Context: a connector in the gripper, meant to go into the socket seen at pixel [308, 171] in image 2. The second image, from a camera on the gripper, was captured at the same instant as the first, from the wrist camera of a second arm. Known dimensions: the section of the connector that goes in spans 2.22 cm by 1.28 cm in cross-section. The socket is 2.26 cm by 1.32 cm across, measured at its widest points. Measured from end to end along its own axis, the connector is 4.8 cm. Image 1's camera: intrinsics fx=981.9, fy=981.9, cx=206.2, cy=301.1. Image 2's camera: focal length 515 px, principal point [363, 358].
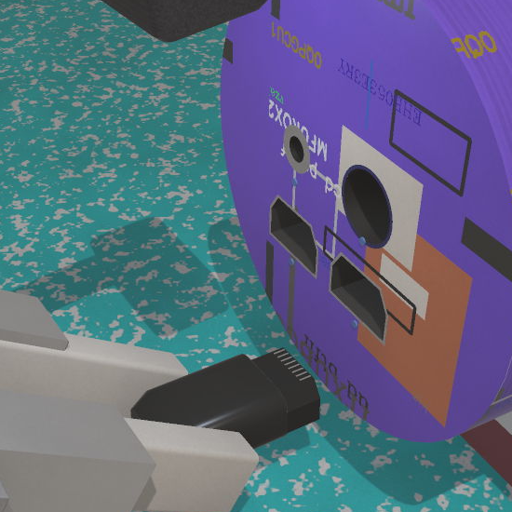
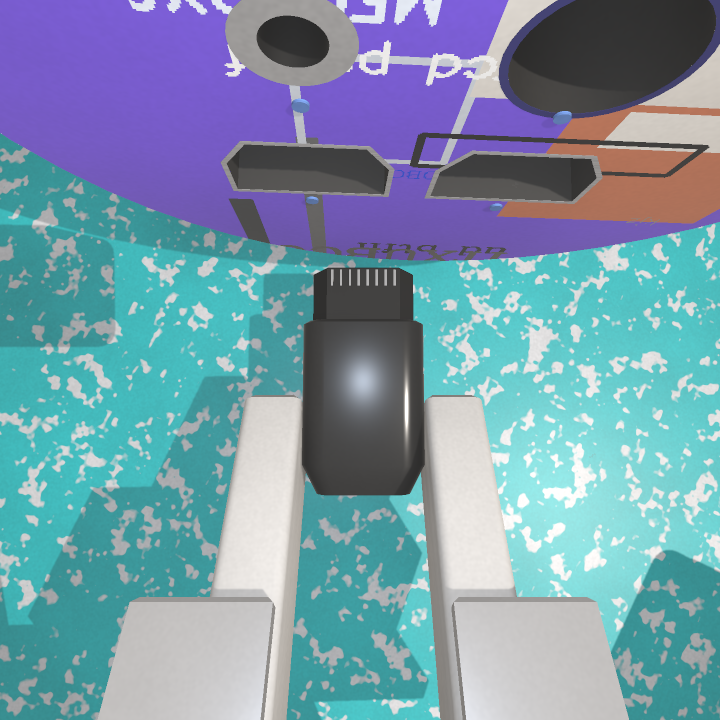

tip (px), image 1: [298, 379]
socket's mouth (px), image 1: [293, 233]
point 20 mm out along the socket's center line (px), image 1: [226, 254]
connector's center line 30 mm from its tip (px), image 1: [205, 417]
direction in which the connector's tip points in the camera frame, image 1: [0.88, -0.32, 0.36]
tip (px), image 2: [363, 275]
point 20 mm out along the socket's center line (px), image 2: [304, 309]
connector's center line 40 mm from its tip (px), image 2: [363, 455]
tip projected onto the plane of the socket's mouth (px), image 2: [363, 264]
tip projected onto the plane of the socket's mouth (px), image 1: [306, 376]
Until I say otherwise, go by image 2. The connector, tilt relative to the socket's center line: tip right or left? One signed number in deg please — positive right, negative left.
-1.1
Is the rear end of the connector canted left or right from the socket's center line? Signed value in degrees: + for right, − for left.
1.1
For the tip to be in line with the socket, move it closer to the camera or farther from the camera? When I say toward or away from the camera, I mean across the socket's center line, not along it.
closer
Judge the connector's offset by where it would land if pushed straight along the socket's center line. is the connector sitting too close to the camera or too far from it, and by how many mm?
too far from the camera, 43.3 mm
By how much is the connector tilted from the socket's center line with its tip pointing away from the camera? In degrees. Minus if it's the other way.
-0.3
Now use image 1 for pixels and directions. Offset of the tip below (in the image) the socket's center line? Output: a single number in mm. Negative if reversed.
38.0
